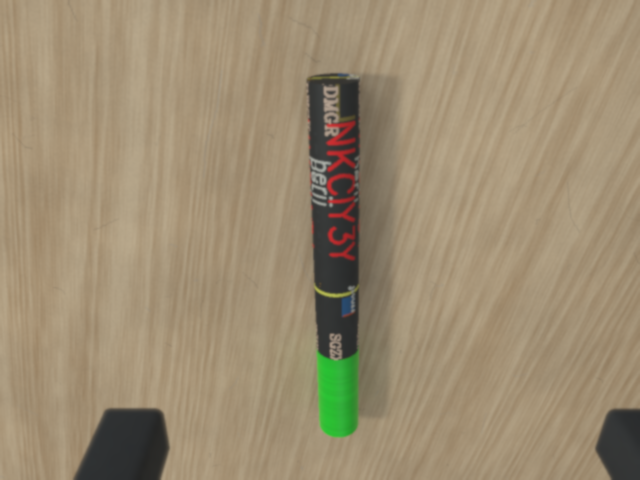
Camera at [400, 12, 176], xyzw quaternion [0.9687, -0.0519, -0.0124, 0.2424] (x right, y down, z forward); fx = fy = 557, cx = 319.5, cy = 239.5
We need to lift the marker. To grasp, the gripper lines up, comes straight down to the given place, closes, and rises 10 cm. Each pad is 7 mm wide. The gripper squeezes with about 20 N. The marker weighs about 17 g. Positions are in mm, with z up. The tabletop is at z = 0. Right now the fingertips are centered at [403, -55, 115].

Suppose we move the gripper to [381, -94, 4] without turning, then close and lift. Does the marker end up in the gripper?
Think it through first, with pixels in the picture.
Open fingertips: [208, 278] and [390, 278]
Their height above the table: 4 mm
Way in: clear.
The fingers overlap it by 12 mm from their tips.
Width at the pads: 15 mm
Once gripped, the pads press on it head-on.
Weight: about 17 g
Center of mass: [336, 280], 2 mm horizontally from the middle of where it's gripped
The pads can hold that.
Answer: Yes

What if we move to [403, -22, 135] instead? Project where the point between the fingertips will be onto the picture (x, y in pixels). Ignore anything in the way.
[387, 348]

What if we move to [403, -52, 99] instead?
[373, 349]
